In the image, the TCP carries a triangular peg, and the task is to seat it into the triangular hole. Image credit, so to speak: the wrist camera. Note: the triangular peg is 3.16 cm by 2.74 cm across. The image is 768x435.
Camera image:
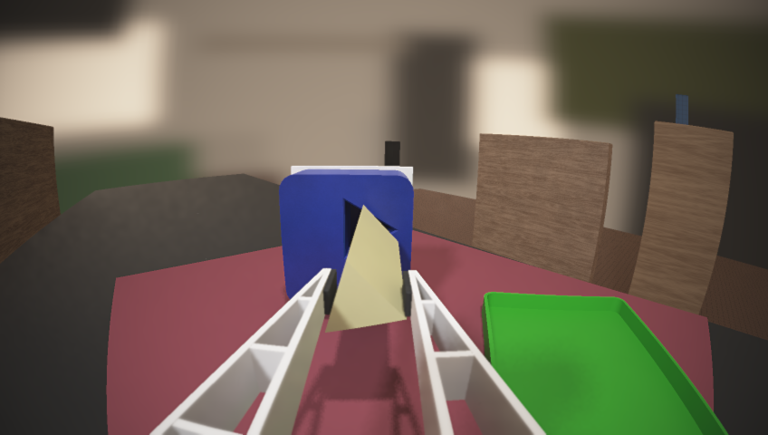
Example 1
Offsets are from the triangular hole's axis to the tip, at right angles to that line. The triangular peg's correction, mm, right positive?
-5.6 mm
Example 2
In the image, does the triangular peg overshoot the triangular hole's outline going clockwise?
Yes.
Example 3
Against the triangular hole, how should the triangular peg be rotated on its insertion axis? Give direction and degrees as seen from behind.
Anticlockwise 16.7°
